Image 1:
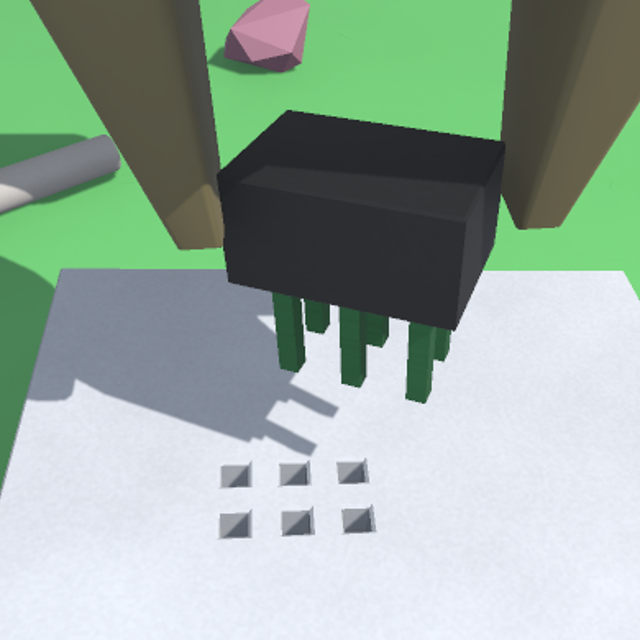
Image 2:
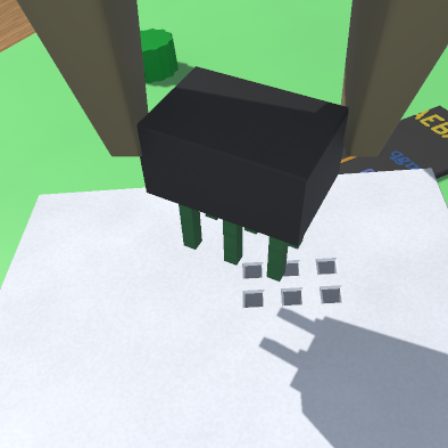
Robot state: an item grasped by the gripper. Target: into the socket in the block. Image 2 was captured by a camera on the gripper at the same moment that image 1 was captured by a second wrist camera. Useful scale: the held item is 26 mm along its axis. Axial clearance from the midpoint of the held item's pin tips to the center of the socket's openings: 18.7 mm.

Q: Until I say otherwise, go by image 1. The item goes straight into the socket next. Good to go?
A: Not yet. Swing the item's top 5.2° right and 3.4° closer to the camera, pivoting on its lower end. Twist it 26.4° counterclockwise, as seen from its top. Move the item 8 mm left and 8 mm closer to the camera. Then push it straight in.

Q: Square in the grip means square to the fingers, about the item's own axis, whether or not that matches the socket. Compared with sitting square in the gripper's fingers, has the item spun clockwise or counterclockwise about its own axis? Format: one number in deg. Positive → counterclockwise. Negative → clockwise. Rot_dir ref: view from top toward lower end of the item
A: -26.2

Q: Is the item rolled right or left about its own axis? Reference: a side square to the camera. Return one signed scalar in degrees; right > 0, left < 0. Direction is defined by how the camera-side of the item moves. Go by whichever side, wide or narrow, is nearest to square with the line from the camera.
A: -20.1
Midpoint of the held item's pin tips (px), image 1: (365, 359)
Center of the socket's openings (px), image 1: (294, 495)
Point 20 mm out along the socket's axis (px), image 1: (297, 392)
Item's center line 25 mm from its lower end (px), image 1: (365, 166)
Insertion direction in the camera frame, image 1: [-0.08, 0.68, 0.73]
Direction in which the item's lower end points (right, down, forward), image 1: [0.01, 0.72, 0.69]
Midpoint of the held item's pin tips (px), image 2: (243, 242)
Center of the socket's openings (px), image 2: (291, 282)
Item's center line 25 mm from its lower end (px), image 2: (244, 122)
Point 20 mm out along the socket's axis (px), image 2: (290, 209)
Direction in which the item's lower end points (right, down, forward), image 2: [0.00, 0.62, 0.78]
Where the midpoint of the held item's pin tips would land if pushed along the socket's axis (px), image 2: (250, 308)
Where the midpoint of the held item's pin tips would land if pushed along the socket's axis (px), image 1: (354, 455)

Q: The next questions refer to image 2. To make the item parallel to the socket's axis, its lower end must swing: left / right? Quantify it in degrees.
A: Right, 4.7°

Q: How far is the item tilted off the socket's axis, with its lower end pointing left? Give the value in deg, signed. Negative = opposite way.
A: 4.7
